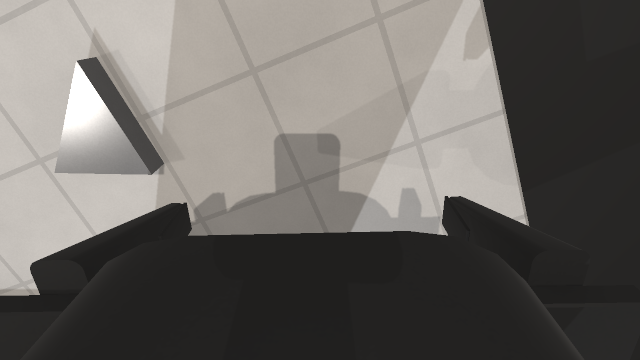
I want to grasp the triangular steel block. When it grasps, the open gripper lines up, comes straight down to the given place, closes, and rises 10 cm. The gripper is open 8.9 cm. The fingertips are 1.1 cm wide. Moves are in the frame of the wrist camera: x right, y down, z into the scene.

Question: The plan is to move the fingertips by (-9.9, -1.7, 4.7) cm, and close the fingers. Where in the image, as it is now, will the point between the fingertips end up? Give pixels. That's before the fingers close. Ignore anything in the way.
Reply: (108, 169)

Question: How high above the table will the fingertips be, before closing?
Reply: 1.0 cm

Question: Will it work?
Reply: Yes.
